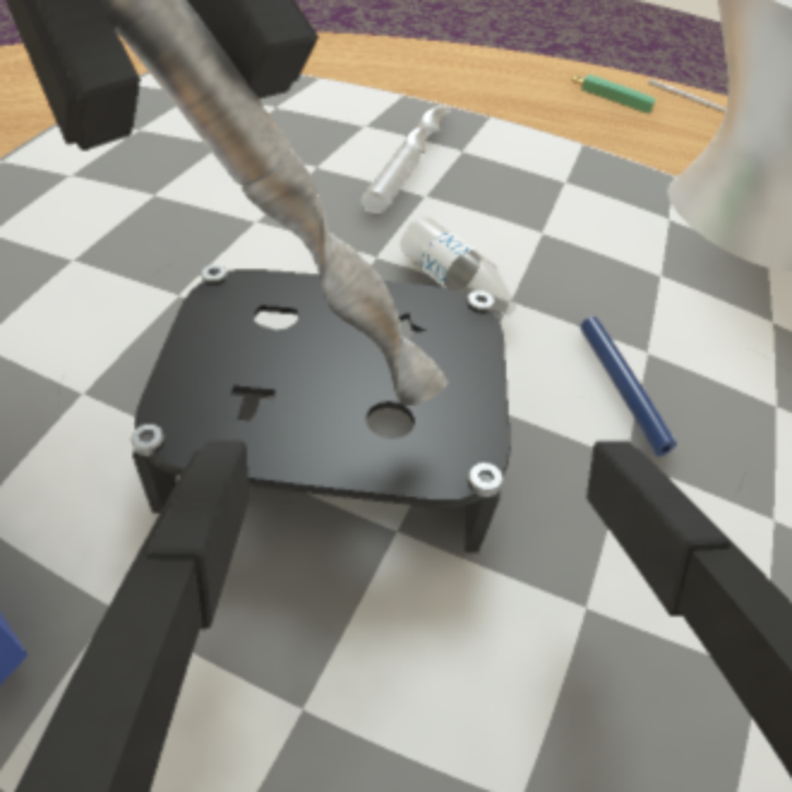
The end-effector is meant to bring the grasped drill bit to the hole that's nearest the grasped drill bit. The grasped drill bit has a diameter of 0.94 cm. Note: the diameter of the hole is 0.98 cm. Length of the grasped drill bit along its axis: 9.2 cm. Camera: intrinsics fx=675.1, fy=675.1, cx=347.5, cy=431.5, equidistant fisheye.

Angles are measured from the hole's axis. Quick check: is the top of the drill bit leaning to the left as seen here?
Yes.

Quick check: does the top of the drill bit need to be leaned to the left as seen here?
No.

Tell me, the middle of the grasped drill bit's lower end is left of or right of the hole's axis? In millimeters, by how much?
Right, 5.5 mm

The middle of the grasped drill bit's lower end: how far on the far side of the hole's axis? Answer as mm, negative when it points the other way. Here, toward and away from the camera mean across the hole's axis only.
-2.8

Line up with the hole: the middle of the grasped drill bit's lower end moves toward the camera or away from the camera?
Away
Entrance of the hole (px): (390, 419)
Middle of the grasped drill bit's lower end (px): (424, 392)
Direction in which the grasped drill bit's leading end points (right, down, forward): [0.50, 0.58, 0.64]
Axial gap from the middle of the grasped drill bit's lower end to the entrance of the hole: 12.0 mm
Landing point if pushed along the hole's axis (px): (416, 434)
